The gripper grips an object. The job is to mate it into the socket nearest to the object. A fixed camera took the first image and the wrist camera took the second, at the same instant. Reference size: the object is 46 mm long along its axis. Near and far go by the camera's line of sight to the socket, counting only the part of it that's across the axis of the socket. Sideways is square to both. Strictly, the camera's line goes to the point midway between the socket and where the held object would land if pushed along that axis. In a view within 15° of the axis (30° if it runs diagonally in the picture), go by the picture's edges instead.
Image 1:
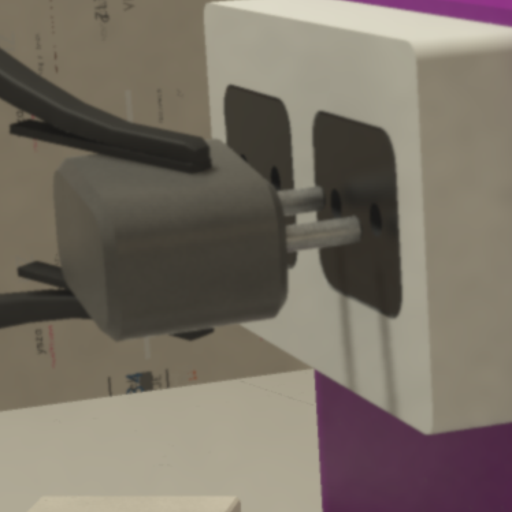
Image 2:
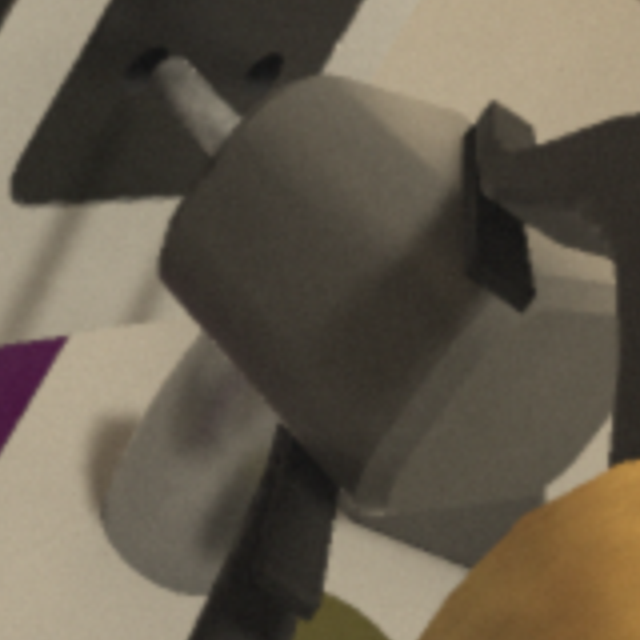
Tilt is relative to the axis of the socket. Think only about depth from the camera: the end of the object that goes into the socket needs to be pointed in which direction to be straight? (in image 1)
Away from the camera
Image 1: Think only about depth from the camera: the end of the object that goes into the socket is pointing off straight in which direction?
Toward the camera
